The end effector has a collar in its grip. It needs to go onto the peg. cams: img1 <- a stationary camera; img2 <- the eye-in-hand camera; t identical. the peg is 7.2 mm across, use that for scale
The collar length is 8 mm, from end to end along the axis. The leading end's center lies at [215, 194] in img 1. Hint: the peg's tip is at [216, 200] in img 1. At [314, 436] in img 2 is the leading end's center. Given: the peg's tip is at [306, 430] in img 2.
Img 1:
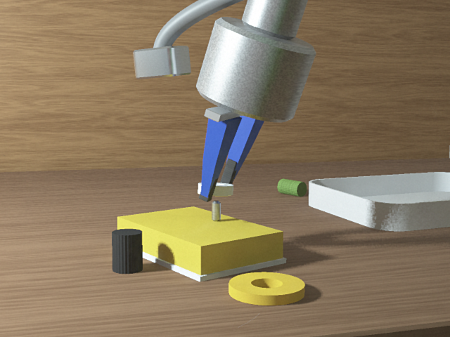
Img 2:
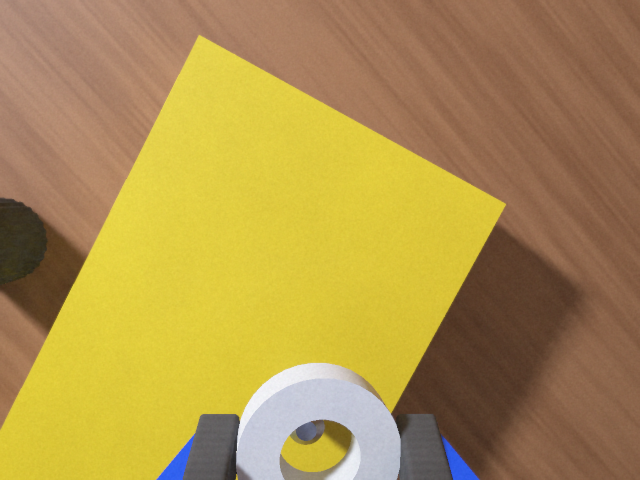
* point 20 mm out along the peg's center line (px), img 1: [216, 176]
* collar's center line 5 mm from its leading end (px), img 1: [215, 187]
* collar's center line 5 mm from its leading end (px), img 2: [318, 450]
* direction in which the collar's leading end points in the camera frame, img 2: [-0.13, -0.10, 0.99]
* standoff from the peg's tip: 5.2 mm
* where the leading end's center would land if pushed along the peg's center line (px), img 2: [313, 423]
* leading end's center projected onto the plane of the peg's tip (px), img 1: [215, 200]
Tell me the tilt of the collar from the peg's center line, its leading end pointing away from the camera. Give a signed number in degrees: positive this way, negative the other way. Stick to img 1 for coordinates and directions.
-4
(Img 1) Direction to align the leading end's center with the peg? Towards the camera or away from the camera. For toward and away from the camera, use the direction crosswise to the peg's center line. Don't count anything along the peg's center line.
towards
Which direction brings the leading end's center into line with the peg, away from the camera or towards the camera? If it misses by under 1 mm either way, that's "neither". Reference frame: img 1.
towards
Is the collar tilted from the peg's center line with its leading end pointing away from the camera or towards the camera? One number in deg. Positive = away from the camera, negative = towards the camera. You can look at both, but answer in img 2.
-1
